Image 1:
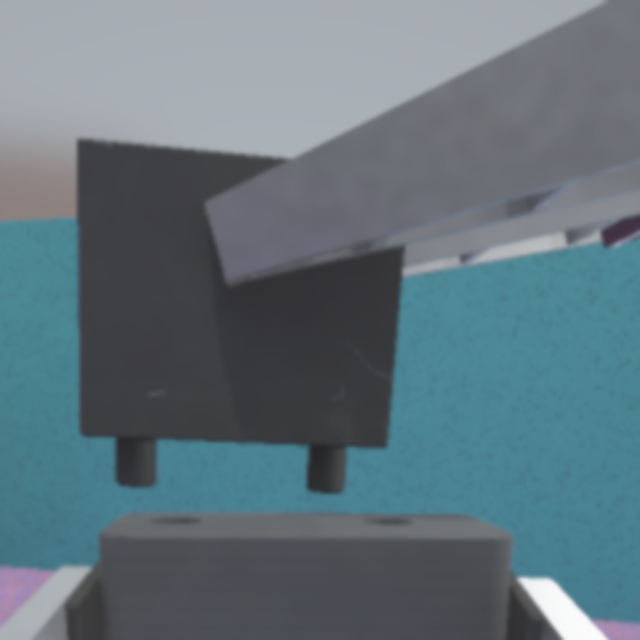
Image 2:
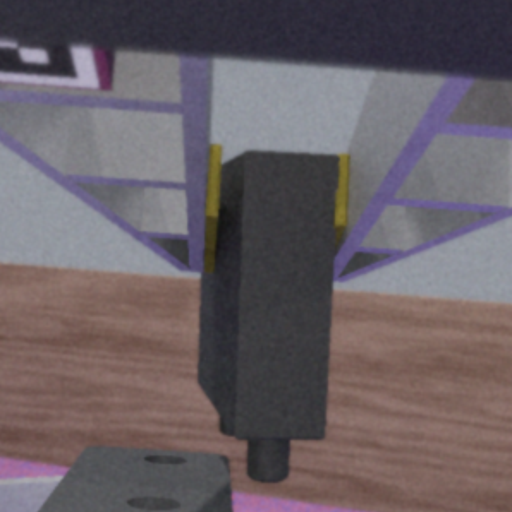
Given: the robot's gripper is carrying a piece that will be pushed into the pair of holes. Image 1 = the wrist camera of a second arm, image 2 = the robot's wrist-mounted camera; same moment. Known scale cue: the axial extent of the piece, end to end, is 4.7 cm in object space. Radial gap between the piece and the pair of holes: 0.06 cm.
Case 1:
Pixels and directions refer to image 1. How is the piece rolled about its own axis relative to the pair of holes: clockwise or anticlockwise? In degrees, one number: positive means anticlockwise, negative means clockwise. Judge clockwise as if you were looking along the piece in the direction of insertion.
7
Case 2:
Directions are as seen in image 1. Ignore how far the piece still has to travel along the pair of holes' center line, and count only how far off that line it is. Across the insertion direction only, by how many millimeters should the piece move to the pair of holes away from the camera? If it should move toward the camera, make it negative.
-14.1 mm
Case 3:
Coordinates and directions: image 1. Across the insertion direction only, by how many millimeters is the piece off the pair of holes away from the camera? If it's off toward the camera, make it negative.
+14.1 mm
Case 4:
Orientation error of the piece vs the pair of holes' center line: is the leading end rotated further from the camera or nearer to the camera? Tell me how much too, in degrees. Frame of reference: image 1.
2° further
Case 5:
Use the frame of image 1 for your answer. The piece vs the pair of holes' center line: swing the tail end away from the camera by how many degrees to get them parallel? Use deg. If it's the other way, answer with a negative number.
2
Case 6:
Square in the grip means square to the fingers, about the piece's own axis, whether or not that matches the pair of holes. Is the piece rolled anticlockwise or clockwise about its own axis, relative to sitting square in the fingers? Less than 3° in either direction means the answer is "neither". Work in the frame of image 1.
Anticlockwise
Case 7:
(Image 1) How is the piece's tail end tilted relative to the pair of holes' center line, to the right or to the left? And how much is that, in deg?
2° right
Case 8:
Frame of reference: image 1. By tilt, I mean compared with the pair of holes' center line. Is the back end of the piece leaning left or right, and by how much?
Right, 2°
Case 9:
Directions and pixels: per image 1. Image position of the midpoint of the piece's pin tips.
(232, 489)
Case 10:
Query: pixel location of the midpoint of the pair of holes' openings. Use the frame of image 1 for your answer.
(281, 521)
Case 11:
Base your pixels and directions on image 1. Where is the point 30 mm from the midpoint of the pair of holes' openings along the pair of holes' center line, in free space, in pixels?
(283, 300)
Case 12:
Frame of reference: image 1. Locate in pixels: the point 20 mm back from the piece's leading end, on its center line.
(236, 358)
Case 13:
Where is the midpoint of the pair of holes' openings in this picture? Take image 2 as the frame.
(160, 479)
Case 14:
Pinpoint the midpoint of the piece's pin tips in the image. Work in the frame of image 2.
(250, 454)
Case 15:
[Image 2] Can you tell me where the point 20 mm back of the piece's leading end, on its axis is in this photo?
(254, 333)
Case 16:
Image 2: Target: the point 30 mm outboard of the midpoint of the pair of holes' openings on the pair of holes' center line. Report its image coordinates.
(172, 287)
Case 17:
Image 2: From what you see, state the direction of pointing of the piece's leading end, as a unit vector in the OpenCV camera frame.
[-0.04, 0.99, 0.15]
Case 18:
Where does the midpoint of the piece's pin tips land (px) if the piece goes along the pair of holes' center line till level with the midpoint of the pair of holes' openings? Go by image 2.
(248, 474)
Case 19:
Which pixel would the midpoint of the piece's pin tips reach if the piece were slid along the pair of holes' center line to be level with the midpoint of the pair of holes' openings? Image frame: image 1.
(232, 510)
